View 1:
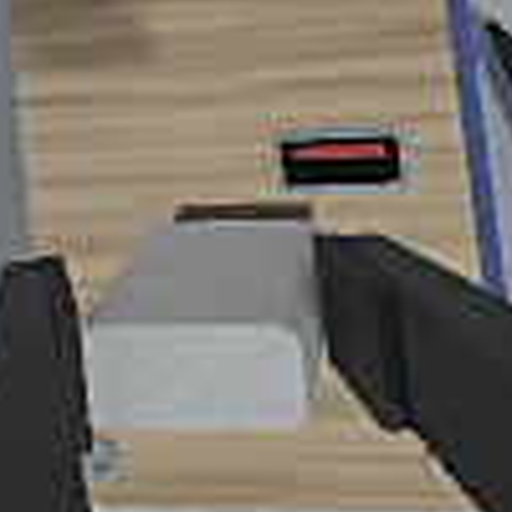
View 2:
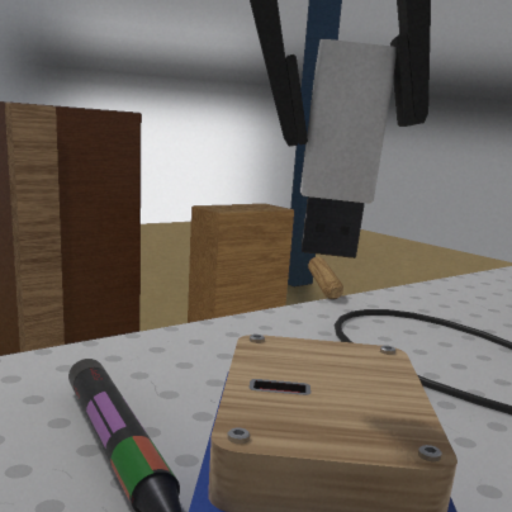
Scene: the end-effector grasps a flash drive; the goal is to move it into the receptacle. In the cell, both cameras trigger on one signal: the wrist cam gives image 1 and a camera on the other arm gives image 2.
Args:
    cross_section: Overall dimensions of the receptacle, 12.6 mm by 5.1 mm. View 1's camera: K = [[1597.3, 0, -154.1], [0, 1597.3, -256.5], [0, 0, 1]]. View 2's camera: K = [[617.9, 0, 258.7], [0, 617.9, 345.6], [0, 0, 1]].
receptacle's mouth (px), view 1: (340, 161)
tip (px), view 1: (247, 227)
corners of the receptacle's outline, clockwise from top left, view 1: (279, 141), (396, 135), (402, 182), (284, 186)
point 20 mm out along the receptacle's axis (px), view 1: (338, 197)
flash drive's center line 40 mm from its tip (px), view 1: (193, 367)
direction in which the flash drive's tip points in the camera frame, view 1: [0.33, 0.04, 0.94]
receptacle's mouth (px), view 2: (280, 386)
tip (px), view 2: (328, 253)
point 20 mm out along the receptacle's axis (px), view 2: (287, 306)
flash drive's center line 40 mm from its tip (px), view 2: (356, 56)
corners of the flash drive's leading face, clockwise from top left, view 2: (301, 249), (354, 255), (356, 258), (301, 252)
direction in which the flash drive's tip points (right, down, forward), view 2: [-0.10, 0.94, 0.32]
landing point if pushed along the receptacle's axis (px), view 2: (313, 390)
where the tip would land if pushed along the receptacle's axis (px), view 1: (267, 163)
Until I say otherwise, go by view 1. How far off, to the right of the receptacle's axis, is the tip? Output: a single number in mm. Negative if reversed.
-7.9
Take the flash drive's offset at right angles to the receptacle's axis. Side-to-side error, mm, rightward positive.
-7.9 mm
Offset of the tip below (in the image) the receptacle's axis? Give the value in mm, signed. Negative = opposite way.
0.7
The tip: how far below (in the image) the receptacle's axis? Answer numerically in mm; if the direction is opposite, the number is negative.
0.7
